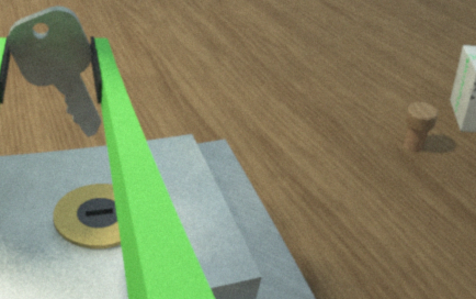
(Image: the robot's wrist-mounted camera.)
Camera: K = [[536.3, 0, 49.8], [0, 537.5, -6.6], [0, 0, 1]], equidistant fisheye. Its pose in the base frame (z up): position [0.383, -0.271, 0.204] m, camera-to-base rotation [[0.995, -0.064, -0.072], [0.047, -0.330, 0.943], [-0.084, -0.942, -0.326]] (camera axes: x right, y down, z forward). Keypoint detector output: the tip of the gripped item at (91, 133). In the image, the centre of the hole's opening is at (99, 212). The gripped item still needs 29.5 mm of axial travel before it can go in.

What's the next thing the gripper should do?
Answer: Swing the gripped item's upper end 19 deg to the right, pivoting on its bottom. Roll it 3 deg anticlockwise, as seen from its upper end. Shift the gripped item 1.0 mm to the right and 0.9 mm away from the viewer. Then slide it straight in.
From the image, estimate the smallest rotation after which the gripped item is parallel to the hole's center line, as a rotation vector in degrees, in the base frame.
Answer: [-2, 19, 0]
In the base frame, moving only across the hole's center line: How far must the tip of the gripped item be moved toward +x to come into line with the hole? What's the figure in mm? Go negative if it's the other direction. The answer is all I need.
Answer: 1.0
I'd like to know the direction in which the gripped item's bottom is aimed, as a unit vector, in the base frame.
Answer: [0.32, 0.03, -0.95]
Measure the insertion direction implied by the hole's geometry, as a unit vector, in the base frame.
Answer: [0.00, 0.00, -1.00]
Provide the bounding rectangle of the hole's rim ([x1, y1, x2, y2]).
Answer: [85, 208, 113, 216]
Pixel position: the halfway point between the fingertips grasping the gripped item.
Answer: (50, 45)
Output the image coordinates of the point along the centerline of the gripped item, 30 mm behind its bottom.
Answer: (46, 40)
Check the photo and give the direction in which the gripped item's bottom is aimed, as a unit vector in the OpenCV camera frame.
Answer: [0.40, 0.86, 0.31]
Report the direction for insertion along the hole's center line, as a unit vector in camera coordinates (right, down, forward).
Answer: [0.08, 0.94, 0.33]
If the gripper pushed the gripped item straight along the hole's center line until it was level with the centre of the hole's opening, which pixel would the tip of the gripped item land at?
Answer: (96, 214)
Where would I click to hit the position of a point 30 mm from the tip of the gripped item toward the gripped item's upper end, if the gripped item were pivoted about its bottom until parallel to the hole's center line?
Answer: (85, 30)
